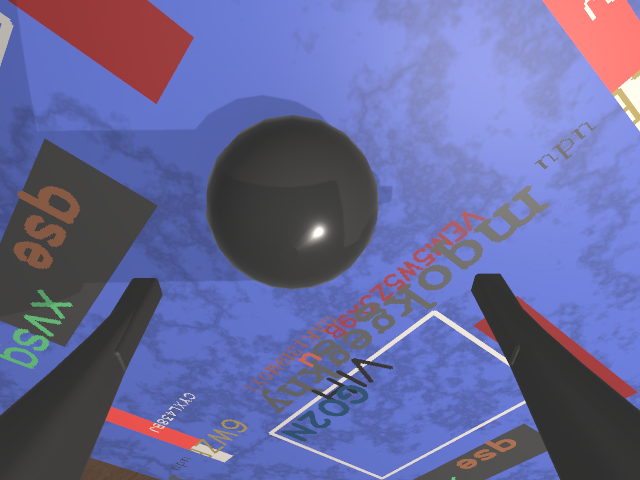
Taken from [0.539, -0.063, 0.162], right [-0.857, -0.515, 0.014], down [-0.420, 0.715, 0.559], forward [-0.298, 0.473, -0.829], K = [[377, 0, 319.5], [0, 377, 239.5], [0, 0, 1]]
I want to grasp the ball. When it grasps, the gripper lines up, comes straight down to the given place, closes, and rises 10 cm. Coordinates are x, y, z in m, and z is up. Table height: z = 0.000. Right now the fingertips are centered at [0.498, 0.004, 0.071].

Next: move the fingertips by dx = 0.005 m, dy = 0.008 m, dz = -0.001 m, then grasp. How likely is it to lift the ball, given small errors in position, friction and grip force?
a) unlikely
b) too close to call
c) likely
a

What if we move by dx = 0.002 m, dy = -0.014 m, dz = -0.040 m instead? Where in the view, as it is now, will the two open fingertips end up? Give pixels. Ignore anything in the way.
[202, 192] and [458, 189]

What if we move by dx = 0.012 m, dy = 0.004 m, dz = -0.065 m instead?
[180, 187] and [398, 185]

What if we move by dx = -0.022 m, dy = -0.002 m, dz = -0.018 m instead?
[238, 273] and [503, 269]
